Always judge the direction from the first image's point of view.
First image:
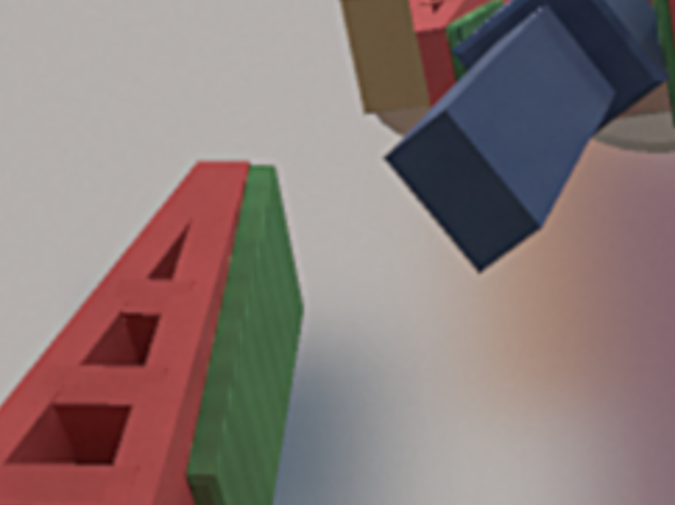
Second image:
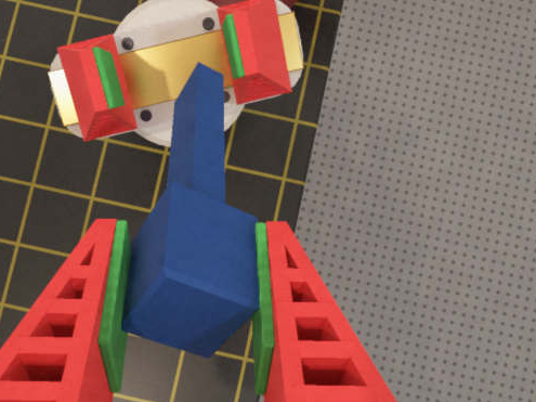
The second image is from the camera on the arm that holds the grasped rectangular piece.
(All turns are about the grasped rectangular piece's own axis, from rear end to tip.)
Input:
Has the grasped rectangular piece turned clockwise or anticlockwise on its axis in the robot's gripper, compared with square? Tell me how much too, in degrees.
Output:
anticlockwise, 28 degrees
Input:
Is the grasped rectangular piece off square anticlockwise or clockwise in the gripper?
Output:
anticlockwise
